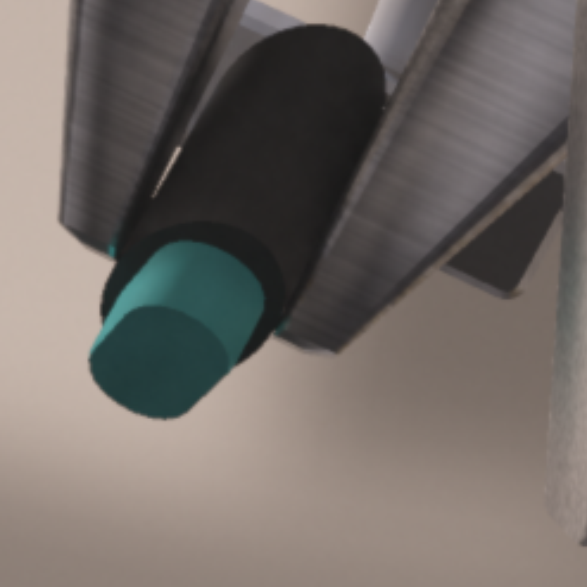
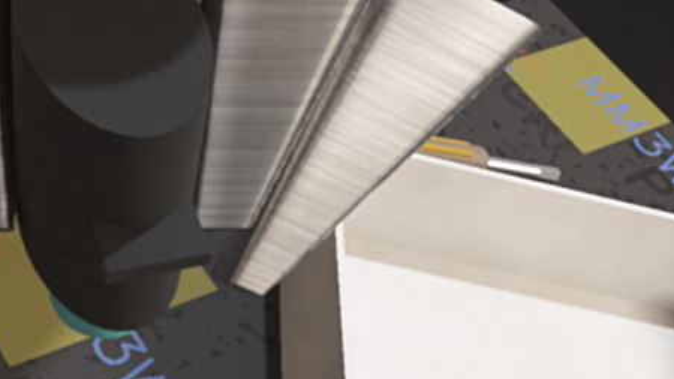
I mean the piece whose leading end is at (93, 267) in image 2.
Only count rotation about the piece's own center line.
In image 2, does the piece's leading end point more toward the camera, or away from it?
away
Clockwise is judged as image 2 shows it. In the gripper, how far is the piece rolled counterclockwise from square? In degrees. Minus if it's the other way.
13.1
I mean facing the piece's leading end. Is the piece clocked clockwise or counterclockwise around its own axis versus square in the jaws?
clockwise
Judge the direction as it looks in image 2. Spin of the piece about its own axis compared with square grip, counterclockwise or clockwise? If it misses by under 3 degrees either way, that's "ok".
counterclockwise
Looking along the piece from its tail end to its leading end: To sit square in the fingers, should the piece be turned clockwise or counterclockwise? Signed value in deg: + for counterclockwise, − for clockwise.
-13.1
